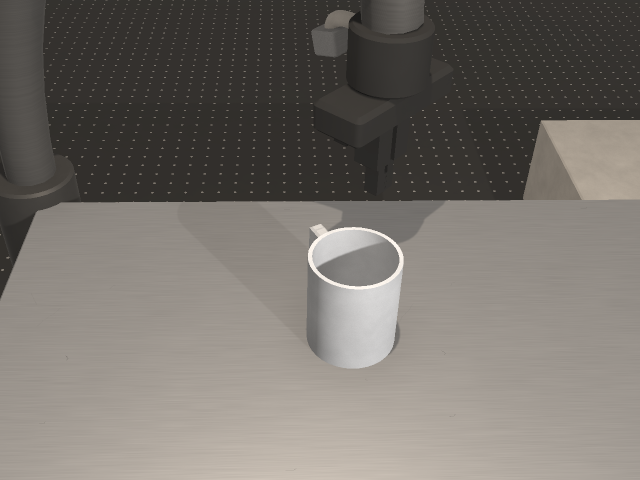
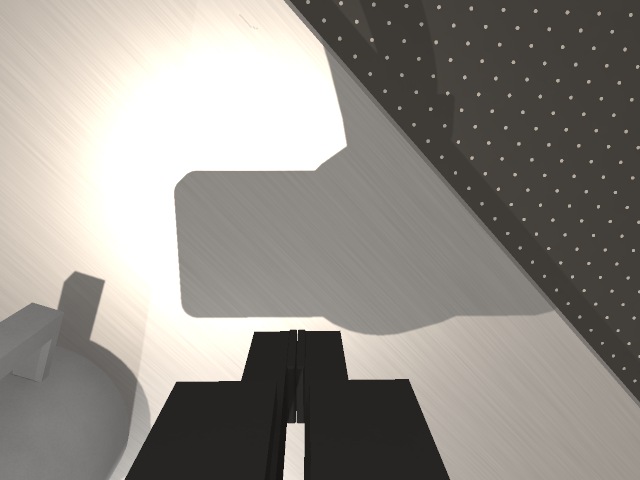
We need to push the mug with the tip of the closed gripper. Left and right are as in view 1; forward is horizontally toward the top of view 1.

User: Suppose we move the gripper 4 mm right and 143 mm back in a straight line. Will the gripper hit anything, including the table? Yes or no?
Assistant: Yes
